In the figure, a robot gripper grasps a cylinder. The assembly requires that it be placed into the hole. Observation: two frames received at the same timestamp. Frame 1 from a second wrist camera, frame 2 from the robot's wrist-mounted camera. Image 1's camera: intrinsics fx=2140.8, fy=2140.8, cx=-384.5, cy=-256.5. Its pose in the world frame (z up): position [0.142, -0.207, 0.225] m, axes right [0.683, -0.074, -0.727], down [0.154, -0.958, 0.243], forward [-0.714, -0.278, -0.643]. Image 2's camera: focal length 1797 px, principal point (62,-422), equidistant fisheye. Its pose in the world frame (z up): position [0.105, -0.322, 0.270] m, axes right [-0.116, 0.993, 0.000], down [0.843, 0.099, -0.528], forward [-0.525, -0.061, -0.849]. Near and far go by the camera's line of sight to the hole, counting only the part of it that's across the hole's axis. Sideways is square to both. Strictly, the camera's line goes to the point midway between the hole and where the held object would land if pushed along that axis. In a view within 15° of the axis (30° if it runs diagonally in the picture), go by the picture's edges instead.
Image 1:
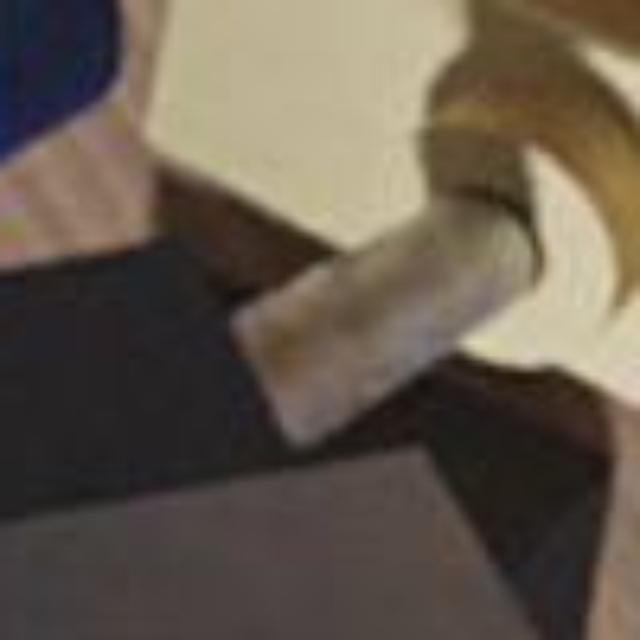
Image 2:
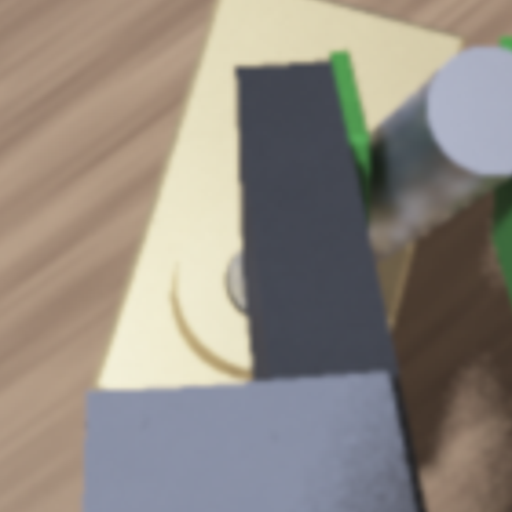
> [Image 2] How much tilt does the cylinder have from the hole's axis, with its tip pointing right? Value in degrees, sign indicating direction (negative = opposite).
-6
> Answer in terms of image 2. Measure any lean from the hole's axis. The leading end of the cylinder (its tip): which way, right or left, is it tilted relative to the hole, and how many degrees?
Left, 6°
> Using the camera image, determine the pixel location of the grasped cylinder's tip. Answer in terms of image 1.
(475,252)
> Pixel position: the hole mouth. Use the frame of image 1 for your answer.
(486,244)
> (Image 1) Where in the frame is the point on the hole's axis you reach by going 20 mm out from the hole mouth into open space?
(366,344)
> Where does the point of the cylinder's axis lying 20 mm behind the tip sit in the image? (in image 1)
(353,328)
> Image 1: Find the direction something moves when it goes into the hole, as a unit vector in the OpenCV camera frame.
[0.73, -0.24, 0.64]
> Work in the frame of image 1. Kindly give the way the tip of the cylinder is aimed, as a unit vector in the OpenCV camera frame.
[0.74, -0.13, 0.66]
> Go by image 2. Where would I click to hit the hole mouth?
(270,280)
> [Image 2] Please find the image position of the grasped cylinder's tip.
(272,277)
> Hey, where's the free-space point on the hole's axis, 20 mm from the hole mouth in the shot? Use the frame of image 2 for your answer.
(291,249)
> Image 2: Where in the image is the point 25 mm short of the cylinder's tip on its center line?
(327,236)
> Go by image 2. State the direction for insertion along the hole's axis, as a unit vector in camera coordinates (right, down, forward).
[0.00, 0.53, 0.85]
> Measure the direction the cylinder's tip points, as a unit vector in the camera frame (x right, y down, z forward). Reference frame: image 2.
[-0.11, 0.52, 0.84]
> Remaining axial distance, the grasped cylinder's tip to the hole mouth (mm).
2 mm
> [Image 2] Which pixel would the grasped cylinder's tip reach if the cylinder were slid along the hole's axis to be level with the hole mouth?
(270,280)
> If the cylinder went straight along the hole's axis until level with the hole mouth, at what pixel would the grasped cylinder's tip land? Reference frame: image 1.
(486,244)
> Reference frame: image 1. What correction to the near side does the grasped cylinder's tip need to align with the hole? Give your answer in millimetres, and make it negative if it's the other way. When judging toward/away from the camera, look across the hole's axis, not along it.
0
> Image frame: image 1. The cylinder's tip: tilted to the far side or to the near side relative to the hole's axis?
far side
